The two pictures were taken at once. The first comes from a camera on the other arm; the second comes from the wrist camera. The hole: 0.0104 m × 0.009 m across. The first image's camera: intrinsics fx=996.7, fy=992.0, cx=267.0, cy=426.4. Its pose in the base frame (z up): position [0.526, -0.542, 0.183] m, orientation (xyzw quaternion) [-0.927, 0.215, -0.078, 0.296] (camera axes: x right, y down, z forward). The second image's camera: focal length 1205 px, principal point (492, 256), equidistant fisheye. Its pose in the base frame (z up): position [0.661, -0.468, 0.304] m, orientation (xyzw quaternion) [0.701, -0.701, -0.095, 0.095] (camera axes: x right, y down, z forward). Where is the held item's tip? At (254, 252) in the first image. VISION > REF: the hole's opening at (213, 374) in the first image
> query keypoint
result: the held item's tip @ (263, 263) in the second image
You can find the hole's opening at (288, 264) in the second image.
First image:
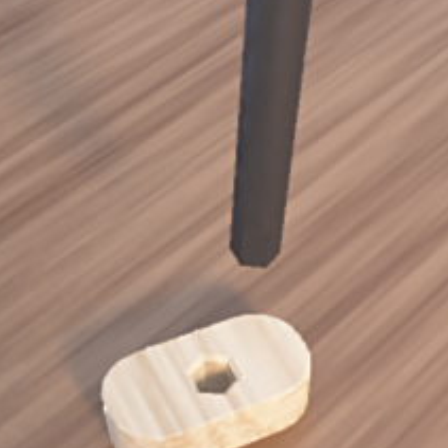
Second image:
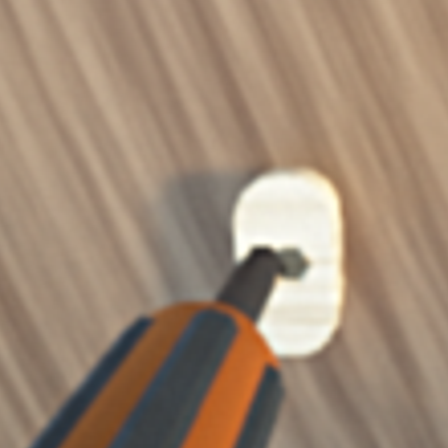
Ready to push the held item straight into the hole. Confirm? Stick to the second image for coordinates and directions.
No. Tilt the held item's back end 3 degrees to the left and 2 degrees toward the bottom of the picture, pivoting on its tip. Shift the held item 9.6 mm toward the bottom of the picture. Then guide it straight in.
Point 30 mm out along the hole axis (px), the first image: (209, 277)
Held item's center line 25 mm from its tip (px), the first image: (264, 152)
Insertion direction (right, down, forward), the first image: [-0.02, 0.58, 0.81]
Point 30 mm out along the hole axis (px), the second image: (267, 300)
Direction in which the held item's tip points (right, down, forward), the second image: [-0.06, -0.23, 0.97]
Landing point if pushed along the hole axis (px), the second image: (287, 227)
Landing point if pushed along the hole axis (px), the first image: (253, 359)
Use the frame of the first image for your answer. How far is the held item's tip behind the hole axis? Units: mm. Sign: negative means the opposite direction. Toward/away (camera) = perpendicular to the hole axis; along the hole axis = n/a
4.0
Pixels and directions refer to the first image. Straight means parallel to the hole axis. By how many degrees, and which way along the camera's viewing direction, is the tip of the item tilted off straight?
2° away from the camera
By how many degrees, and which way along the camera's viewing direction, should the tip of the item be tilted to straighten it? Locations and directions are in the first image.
2° toward the camera
